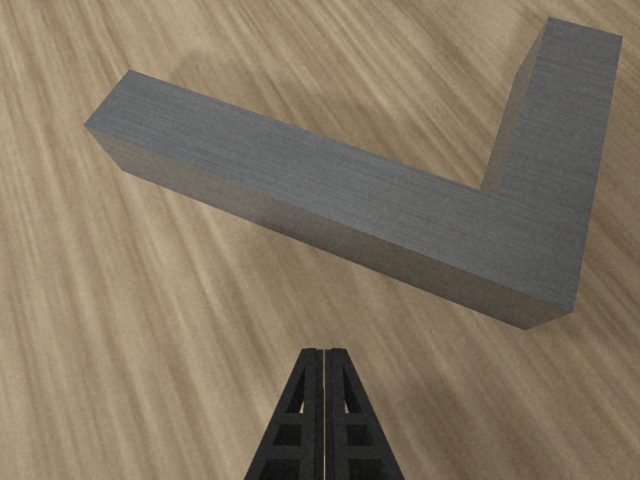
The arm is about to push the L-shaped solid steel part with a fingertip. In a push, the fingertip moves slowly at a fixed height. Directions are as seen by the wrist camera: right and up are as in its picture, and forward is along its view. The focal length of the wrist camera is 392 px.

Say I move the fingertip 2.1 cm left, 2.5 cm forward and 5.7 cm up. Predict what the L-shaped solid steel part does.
It slides, and turns clockwise by about 15° (seen from above).
